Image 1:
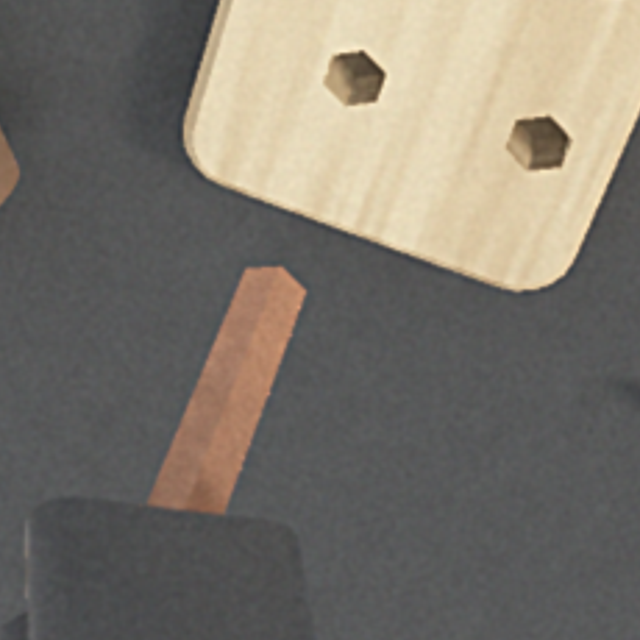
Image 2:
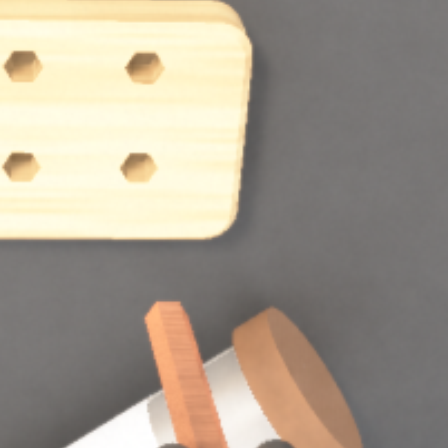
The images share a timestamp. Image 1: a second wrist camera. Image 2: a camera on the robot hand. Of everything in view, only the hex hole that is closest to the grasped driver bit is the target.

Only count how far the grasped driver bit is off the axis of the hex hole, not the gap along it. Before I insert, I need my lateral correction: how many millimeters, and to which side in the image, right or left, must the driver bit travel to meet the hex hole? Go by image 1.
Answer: 1.0 mm, left
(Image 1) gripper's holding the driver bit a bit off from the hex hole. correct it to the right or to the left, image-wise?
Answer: to the left
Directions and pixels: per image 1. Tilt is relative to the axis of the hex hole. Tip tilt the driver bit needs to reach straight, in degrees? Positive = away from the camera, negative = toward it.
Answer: +4°
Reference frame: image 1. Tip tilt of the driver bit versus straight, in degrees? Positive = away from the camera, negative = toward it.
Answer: -4°
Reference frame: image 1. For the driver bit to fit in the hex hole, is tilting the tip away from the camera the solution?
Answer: Yes
